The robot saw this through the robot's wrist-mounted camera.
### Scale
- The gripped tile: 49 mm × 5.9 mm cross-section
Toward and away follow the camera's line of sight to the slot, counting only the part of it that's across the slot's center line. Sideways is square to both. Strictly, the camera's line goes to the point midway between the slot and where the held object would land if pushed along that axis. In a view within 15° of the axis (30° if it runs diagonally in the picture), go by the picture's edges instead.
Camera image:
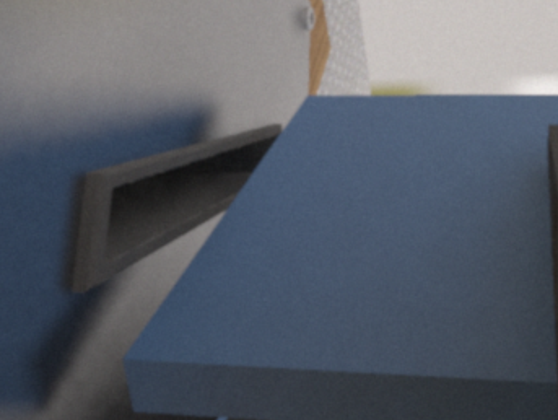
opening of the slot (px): [221, 177]
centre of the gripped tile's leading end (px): [247, 201]
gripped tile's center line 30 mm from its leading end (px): [466, 206]
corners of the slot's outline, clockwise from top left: [113, 188], [279, 134], [278, 171], [105, 263]
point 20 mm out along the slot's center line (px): [361, 172]
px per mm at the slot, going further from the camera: 2.9
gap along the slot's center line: 4.7 mm
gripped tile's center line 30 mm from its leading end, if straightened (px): [466, 194]
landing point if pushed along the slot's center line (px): [213, 203]
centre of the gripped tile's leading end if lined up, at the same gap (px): [254, 176]
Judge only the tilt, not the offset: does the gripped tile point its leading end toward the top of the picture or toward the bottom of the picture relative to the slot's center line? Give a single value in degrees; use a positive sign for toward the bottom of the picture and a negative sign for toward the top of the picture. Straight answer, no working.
-3
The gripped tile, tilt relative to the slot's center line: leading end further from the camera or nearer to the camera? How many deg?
further, 4°
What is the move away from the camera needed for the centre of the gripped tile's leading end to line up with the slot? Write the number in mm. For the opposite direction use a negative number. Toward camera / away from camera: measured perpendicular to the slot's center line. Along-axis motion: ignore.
1.5
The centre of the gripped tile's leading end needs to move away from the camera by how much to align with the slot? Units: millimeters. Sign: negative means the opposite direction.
1.5
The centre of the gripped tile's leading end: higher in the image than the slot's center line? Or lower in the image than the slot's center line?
lower
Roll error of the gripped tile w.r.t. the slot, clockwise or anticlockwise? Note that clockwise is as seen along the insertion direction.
anticlockwise
